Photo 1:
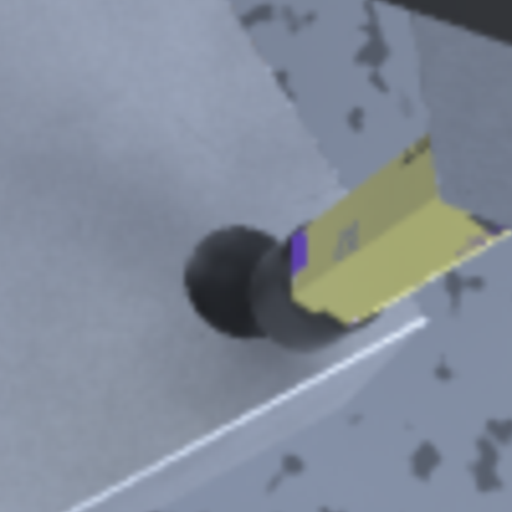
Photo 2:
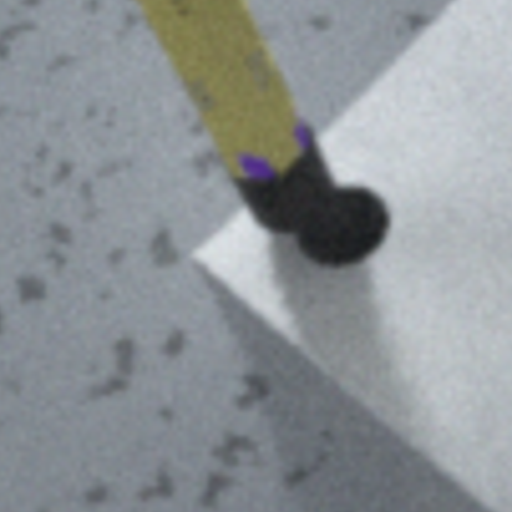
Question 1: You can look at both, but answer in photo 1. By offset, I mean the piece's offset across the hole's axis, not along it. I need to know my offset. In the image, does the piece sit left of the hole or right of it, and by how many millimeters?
Right of it, 4.3 mm
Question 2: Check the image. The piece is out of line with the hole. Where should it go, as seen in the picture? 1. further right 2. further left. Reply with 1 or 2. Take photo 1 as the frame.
2
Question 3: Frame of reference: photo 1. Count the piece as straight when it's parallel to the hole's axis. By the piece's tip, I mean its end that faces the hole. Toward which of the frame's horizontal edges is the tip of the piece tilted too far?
Toward the top edge
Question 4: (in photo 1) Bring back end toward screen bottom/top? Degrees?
Toward screen top, 6.1°
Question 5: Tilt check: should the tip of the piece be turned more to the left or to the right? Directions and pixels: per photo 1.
right
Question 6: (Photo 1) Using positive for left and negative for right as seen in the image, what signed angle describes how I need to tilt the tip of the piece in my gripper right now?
-4.4°
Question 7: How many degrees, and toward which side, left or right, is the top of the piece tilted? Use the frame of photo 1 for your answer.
4.4 degrees, right
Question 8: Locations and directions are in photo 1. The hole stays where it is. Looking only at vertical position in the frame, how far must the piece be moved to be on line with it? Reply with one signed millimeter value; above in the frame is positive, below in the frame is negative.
+2.3 mm
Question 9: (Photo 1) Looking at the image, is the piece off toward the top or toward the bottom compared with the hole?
It's off toward the bottom of the image.
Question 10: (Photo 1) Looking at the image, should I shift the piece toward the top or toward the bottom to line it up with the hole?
Shift it toward the top of the image.
